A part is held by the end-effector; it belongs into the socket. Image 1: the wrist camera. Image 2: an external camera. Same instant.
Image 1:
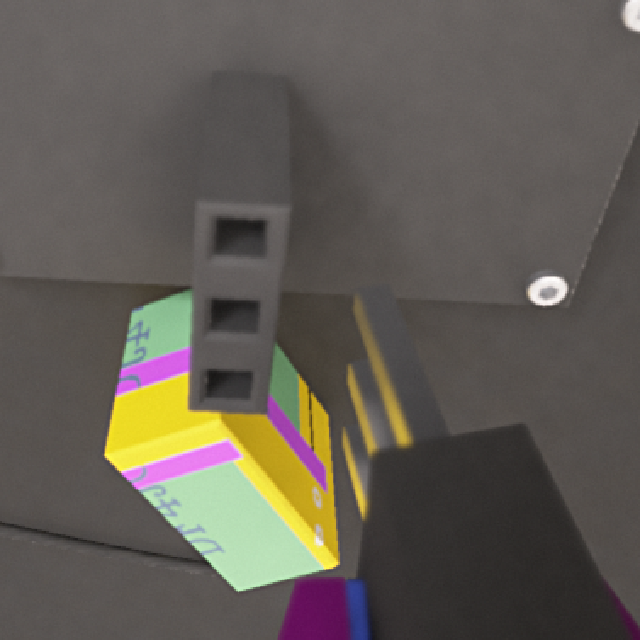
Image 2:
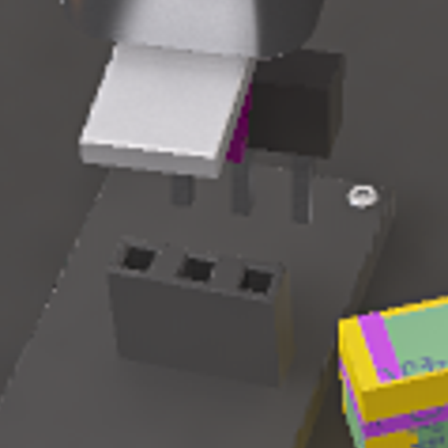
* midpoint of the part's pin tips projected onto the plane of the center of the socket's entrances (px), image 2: (243, 216)
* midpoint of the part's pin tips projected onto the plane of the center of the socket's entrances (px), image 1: (361, 354)

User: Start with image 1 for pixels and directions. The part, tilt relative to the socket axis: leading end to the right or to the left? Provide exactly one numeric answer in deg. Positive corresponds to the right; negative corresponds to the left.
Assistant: -10.3
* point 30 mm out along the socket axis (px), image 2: (185, 158)
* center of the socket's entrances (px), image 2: (197, 267)
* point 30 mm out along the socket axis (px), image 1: (219, 636)
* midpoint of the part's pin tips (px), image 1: (363, 369)

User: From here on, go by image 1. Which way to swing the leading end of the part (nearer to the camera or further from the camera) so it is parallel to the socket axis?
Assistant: further

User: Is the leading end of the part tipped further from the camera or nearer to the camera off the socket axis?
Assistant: nearer
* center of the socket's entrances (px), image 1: (234, 321)

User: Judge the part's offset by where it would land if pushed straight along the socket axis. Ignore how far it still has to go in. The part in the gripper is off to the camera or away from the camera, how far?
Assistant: Away from the camera, 6 mm.

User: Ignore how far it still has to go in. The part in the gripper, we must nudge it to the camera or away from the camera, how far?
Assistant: To the camera, 6 mm.
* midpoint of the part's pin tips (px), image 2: (242, 209)
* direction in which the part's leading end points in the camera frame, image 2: [-0.08, 0.81, 0.59]

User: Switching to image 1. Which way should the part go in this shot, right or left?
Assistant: It should go left.
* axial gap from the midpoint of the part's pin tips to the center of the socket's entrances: 2 mm
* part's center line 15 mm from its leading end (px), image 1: (408, 504)

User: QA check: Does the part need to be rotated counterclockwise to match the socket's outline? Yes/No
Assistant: No

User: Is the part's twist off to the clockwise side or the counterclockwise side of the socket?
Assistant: counterclockwise
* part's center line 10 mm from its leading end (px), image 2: (242, 168)
